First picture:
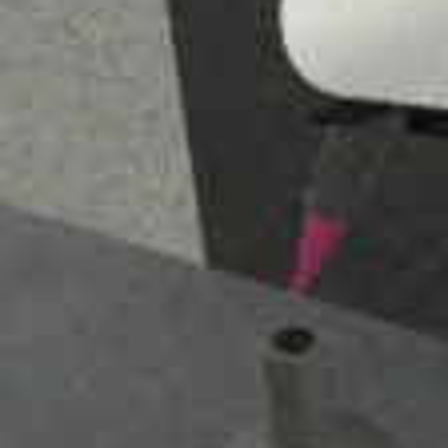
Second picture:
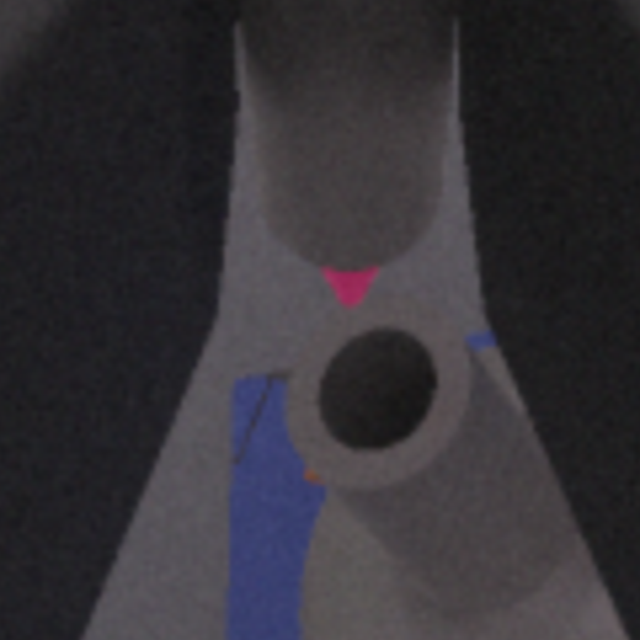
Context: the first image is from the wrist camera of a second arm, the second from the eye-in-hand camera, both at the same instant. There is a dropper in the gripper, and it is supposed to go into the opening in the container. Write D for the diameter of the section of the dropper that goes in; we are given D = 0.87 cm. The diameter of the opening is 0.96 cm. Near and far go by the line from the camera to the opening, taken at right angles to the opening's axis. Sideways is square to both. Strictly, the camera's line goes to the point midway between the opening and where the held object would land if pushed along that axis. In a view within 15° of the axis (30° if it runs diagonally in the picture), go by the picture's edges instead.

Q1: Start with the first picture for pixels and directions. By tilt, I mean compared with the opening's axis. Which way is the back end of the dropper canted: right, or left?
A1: It's canted right.

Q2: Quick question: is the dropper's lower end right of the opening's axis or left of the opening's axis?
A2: right

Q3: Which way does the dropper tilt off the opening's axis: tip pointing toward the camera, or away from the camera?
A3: away

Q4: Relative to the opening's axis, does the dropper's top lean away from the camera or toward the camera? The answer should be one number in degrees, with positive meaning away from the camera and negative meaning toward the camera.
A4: -7

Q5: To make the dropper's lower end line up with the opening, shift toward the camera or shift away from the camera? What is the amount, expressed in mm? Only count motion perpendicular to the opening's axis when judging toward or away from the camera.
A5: toward, 2.5 mm

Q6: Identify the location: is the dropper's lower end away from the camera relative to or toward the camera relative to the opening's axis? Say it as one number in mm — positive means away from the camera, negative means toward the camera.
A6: +2.5
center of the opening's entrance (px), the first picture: (294, 340)
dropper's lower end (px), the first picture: (295, 293)
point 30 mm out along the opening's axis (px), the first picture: (280, 223)
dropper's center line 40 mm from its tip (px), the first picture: (355, 147)
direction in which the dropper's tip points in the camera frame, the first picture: [-0.33, 0.79, 0.52]
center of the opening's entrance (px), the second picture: (376, 388)
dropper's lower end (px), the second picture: (350, 294)
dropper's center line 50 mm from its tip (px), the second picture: (347, 22)
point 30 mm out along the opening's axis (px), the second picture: (217, 195)
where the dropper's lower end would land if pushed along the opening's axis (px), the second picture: (400, 357)
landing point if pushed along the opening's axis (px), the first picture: (300, 332)

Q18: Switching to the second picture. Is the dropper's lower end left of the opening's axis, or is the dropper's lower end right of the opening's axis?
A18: right

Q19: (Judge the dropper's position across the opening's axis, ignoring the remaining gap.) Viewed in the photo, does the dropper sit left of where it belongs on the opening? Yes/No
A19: No
